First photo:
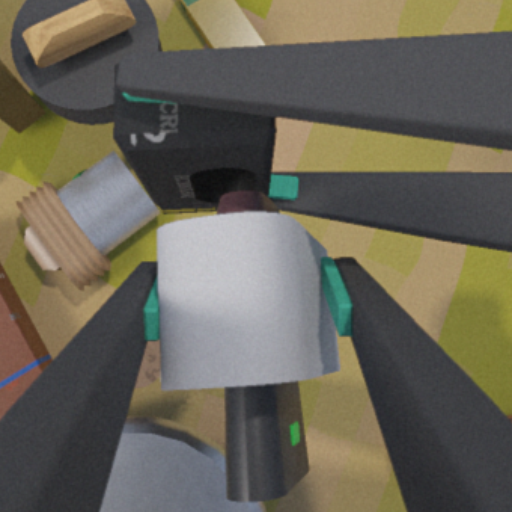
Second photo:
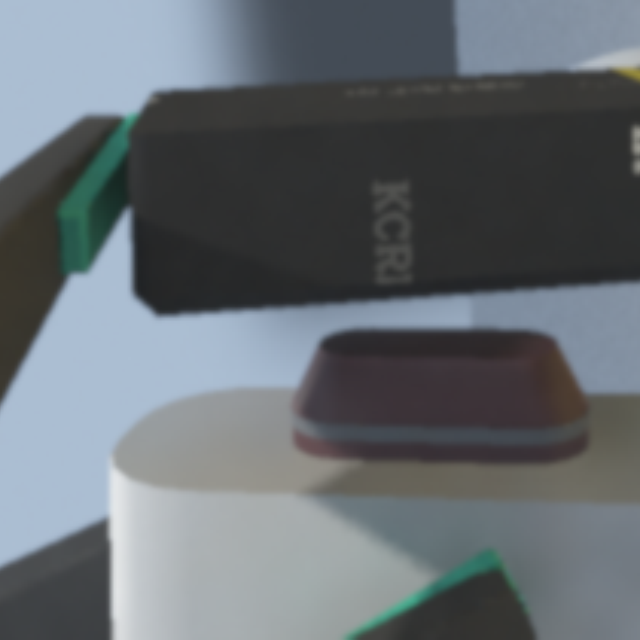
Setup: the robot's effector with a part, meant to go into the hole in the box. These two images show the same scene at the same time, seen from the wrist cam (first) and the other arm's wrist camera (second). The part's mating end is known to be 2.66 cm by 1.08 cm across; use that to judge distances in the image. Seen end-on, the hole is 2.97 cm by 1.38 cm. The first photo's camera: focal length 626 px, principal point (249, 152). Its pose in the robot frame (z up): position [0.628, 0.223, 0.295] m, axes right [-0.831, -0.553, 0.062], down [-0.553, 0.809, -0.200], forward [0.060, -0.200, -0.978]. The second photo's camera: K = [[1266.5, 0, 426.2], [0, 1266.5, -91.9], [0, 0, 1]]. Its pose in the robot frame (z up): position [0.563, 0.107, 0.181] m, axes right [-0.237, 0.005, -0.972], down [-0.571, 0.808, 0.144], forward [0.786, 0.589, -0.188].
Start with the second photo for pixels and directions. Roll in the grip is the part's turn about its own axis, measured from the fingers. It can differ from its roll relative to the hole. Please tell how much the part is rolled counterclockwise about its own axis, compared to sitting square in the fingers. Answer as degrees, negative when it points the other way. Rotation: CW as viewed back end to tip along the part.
15

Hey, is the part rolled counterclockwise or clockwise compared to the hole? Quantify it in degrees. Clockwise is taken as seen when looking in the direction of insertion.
Counterclockwise, 15°

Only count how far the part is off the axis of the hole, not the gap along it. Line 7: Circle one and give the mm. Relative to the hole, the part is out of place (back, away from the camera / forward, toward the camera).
Forward, toward the camera, 6.1 mm

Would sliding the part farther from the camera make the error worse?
No
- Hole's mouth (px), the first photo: (224, 187)
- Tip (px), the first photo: (250, 203)
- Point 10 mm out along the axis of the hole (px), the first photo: (225, 232)
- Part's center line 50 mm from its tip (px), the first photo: (270, 467)
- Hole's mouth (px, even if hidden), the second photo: (469, 268)
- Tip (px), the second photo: (437, 342)
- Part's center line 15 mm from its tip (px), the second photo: (441, 512)
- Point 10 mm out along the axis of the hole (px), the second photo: (473, 375)
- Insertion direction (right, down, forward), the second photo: [-0.03, -1.00, 0.01]
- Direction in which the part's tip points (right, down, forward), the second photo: [-0.03, -1.00, 0.03]
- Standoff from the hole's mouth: 4.8 mm
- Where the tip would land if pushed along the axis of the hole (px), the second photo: (435, 288)
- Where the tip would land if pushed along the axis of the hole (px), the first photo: (249, 181)

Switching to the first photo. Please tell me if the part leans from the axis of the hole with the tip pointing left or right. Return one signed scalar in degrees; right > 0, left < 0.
-1
